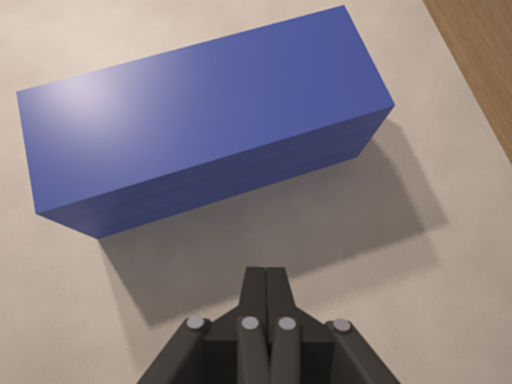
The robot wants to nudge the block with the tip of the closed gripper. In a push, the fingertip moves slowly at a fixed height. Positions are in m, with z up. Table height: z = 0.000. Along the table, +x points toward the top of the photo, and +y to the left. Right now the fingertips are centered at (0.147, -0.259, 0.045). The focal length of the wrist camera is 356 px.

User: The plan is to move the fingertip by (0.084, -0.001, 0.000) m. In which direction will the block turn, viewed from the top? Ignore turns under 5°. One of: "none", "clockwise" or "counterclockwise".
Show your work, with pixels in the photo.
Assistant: The push goes from (264, 292) to (265, 94).
In the photo, it goes mostly up.
The center of mass is at (212, 129). Projected to the push's height, it's at (208, 110).
The push's line passes right of the center of mass.
Pushing up, right of the center of mass, turns it counterclockwise.
Answer: counterclockwise

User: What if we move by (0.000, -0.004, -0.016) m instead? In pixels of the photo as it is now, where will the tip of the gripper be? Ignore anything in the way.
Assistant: (274, 293)
